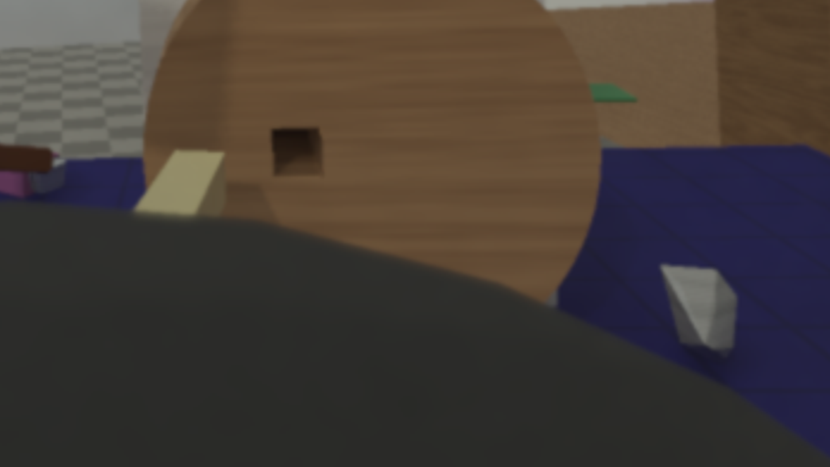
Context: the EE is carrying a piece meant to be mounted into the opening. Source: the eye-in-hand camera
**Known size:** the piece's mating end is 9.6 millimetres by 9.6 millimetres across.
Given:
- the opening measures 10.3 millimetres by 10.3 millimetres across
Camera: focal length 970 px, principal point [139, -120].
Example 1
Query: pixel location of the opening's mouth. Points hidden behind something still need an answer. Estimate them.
[297, 153]
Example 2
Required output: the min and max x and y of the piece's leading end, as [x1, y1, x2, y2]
[175, 150, 225, 202]
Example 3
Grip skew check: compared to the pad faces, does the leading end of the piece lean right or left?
right
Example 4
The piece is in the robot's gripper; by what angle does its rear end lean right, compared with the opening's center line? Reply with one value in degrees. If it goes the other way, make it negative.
-7.2
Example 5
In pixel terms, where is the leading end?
[200, 175]
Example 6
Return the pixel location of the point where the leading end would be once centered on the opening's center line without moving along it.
[304, 176]
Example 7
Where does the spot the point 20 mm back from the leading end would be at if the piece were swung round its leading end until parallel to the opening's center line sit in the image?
[199, 211]
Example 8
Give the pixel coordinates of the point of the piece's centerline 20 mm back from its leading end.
[184, 206]
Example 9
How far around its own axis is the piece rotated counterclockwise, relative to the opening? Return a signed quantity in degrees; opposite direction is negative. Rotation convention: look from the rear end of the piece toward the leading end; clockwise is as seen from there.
-1.4
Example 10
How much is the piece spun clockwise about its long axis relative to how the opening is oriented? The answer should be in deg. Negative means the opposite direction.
1.4
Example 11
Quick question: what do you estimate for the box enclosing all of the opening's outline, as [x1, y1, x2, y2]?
[271, 128, 323, 178]
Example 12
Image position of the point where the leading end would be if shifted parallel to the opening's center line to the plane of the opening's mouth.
[201, 152]
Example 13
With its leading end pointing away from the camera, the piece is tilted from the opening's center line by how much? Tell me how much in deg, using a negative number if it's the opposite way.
3.2
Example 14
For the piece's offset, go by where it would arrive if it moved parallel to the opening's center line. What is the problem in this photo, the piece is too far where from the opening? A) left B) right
A
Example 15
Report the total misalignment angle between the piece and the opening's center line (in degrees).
7.8°
